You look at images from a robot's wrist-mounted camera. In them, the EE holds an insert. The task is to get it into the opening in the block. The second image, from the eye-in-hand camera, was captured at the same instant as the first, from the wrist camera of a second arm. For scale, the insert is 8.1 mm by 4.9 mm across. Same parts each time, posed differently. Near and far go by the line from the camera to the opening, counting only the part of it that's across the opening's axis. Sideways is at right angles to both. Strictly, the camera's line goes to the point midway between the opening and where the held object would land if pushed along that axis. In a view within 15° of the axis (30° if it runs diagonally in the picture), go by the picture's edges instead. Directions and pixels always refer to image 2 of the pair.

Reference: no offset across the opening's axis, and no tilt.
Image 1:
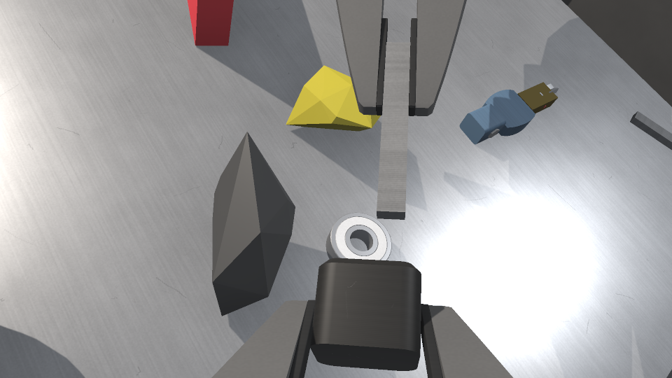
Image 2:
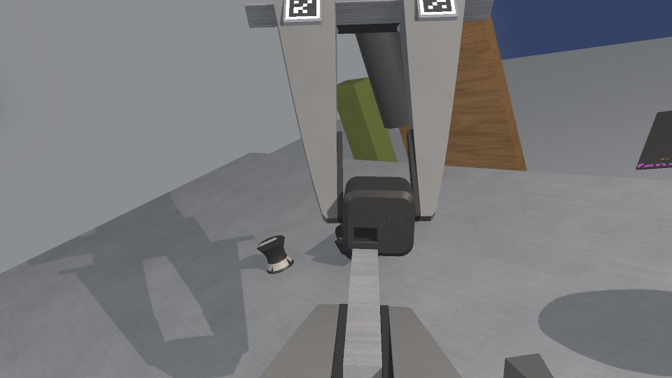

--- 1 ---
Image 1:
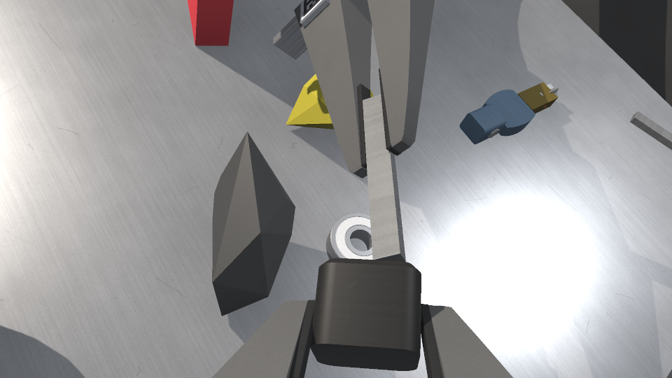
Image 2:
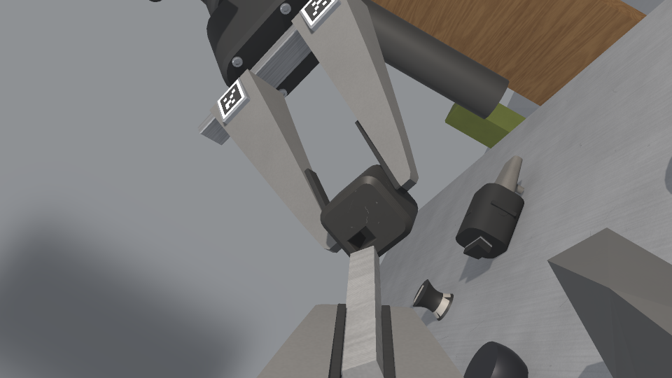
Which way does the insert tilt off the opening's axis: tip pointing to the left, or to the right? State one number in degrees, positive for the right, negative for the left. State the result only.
-10
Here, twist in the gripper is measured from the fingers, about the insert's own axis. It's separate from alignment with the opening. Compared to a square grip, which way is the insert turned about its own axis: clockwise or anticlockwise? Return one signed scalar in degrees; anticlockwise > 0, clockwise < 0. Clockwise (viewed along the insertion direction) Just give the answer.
23
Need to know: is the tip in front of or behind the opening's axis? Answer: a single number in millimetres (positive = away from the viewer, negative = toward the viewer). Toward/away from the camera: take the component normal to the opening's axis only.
1.4
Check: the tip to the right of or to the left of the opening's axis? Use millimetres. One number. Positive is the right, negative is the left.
3.5
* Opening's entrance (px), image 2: [361, 240]
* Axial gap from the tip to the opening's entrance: 7.1 mm
